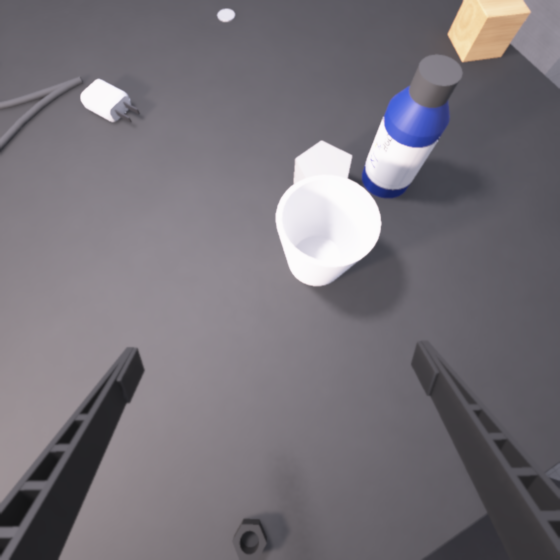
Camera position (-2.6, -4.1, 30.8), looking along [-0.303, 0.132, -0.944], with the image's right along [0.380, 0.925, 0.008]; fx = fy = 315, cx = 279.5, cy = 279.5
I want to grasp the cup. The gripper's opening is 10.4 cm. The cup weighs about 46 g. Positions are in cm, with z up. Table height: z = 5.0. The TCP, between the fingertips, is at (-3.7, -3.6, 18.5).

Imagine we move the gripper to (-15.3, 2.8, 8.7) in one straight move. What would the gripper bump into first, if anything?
The cup

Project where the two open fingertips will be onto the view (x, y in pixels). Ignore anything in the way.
(232, 203) and (359, 201)
